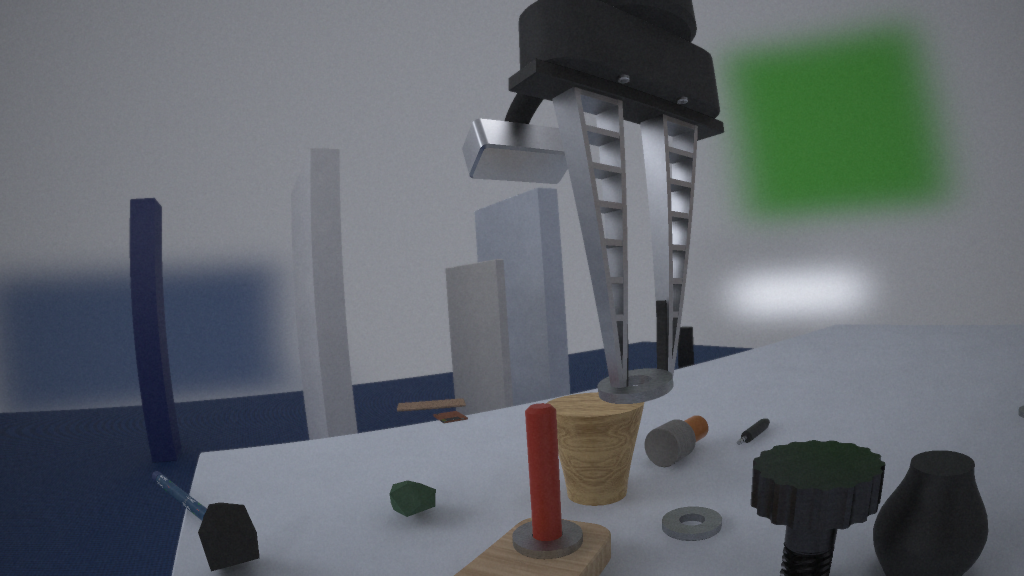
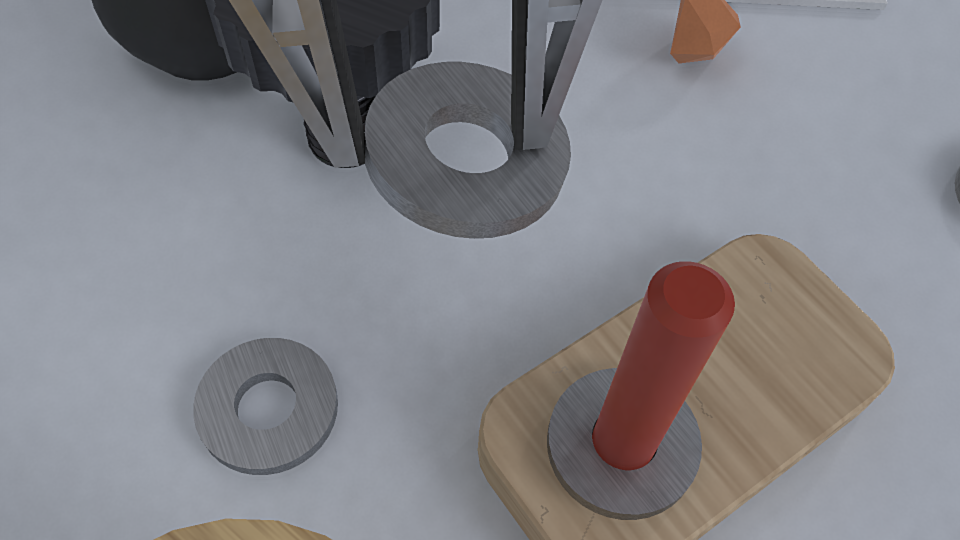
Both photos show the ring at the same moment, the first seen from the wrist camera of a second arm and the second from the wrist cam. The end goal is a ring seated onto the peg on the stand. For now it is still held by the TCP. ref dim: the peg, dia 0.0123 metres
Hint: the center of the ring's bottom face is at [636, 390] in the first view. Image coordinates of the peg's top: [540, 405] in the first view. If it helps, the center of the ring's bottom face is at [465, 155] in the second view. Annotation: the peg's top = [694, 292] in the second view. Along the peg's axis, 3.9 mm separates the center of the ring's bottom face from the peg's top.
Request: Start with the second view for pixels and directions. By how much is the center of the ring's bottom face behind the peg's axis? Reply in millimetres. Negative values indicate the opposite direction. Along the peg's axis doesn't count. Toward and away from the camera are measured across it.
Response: 12.1
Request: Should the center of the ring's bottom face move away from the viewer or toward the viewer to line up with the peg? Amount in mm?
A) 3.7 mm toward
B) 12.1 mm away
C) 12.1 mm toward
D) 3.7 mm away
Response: C
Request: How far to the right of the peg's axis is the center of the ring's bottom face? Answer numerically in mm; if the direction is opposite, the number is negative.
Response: -35.7
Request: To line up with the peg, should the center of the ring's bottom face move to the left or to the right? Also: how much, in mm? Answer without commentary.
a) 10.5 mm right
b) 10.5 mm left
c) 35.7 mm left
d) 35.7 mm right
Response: d
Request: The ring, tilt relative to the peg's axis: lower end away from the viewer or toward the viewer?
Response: Toward
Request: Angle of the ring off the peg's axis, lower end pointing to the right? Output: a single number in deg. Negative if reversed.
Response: -8
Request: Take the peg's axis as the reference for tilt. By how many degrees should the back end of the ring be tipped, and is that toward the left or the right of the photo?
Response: 8°, toward the left.
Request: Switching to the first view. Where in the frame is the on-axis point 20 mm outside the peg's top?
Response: [537, 355]
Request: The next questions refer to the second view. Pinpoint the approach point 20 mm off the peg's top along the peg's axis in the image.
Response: [733, 209]
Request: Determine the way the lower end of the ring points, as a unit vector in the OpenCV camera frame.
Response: [-0.17, 0.53, 0.83]
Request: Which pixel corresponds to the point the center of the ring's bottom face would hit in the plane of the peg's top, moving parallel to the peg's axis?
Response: [464, 172]
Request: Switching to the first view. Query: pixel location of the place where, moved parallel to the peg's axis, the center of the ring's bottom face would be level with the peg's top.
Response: [636, 400]
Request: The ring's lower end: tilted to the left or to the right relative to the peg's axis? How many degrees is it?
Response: 6° right
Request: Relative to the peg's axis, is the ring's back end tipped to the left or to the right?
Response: Left
